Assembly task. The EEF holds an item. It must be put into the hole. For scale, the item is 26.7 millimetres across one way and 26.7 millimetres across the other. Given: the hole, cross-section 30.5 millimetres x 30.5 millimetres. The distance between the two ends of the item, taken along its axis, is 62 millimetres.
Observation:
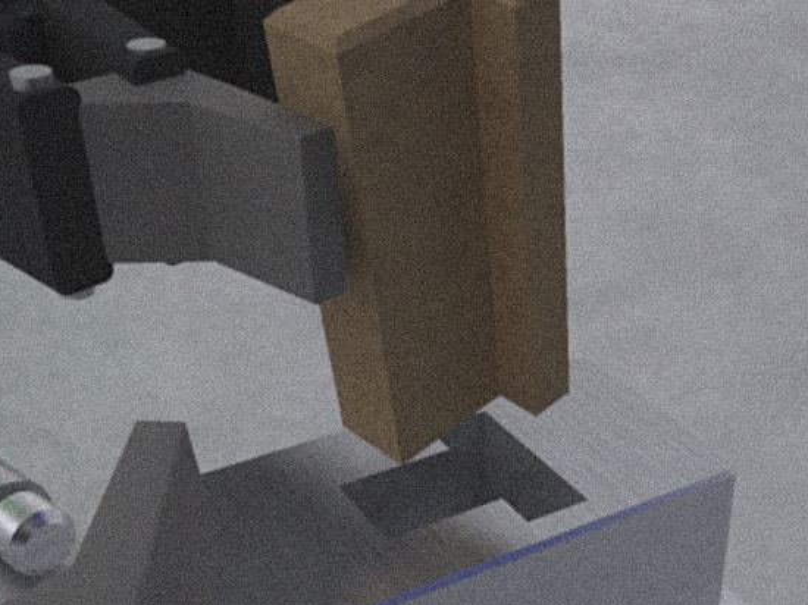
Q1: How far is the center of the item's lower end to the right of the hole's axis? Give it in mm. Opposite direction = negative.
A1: -1.1
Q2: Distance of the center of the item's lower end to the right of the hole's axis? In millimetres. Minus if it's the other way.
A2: -1.1
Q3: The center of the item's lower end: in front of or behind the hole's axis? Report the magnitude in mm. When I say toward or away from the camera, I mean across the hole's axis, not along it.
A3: in front, 1.0 mm
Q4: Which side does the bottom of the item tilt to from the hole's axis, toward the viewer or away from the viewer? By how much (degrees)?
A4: away, 10 degrees
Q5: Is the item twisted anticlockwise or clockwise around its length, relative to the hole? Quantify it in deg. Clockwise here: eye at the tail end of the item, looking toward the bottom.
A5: anticlockwise, 14 degrees
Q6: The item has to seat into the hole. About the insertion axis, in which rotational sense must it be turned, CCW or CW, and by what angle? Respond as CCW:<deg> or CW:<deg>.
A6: CW:14
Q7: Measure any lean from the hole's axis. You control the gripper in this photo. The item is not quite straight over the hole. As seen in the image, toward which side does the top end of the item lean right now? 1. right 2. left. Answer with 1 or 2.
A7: 2
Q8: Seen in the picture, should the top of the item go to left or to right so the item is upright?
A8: right
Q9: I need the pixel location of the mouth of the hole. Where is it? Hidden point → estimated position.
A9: [450, 481]
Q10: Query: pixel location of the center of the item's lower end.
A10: [440, 404]
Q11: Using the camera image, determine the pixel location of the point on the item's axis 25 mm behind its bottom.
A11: [423, 262]
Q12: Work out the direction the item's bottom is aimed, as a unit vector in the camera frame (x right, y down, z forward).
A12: [0.04, 0.69, 0.72]
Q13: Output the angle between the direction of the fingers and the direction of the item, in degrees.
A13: 94 degrees
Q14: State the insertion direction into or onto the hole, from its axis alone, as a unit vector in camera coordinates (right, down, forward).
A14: [-0.01, 0.81, 0.59]
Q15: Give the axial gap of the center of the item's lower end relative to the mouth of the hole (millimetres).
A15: 14.4 mm
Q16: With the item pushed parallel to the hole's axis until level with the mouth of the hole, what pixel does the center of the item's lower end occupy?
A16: [443, 485]
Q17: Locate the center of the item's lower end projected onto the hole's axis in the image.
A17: [448, 400]
